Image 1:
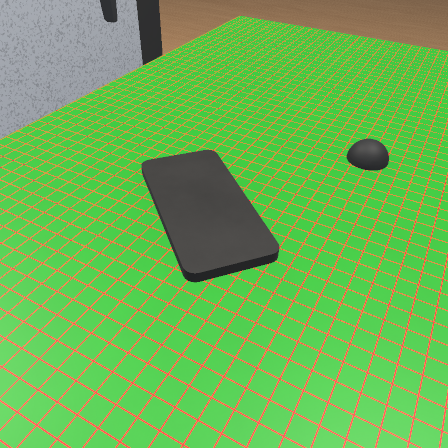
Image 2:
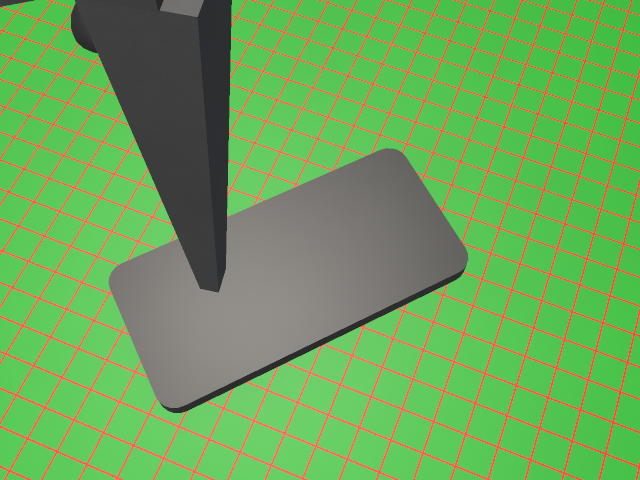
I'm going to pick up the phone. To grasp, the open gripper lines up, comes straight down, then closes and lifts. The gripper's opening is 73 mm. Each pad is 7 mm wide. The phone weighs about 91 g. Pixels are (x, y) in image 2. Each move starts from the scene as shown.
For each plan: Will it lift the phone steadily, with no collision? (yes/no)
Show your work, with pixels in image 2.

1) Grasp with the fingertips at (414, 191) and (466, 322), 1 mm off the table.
Way in: a finger hits the phone at (410, 185).
Answer: no

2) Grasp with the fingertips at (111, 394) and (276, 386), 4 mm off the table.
Way in: clear.
The fingers overlap it by 5 mm from their tips.
They meet a corner or a slope.
That's too steep for friction to hold.
Answer: no
